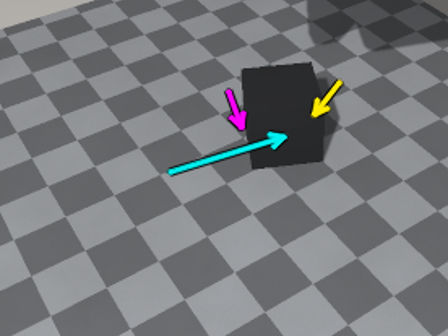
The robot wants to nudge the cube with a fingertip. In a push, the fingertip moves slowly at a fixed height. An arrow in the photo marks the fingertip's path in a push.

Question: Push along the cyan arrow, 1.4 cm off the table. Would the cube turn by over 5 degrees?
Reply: Yes.
